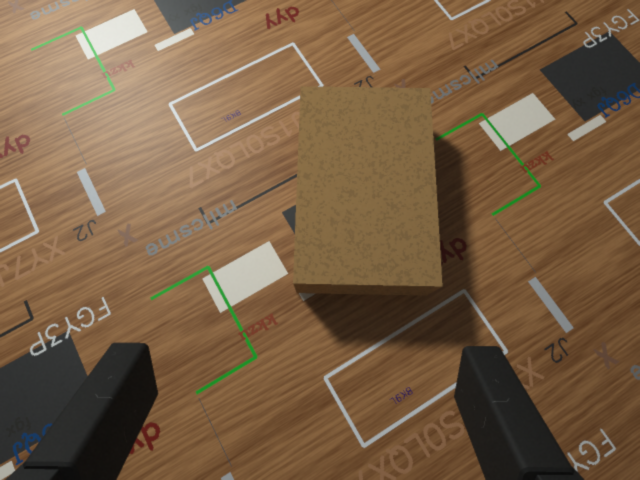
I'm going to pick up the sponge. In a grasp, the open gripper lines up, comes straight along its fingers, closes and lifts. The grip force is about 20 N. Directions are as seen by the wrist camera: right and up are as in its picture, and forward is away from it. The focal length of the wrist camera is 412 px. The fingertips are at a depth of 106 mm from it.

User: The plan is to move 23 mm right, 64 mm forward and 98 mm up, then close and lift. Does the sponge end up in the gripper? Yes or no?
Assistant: No
